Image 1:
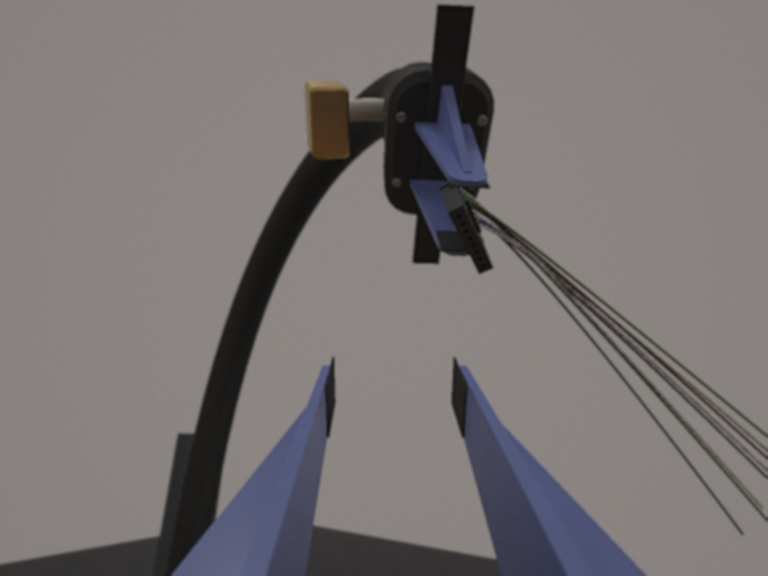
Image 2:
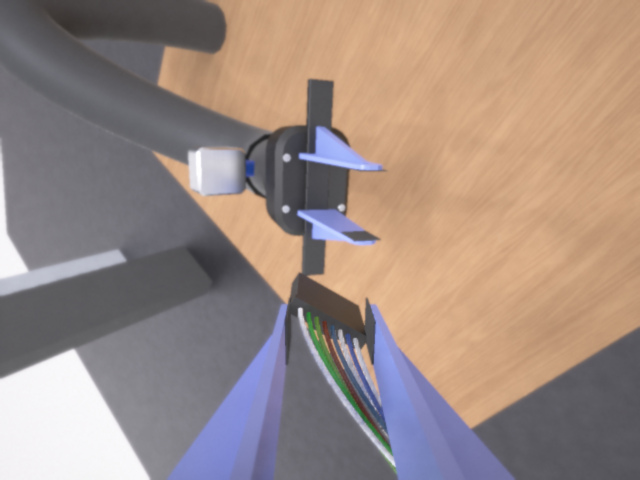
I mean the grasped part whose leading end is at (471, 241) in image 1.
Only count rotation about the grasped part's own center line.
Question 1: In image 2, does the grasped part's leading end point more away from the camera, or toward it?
away
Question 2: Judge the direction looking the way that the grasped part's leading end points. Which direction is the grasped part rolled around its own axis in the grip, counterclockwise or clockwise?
clockwise
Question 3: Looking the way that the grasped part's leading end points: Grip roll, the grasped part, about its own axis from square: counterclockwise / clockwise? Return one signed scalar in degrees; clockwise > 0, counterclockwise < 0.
31.7
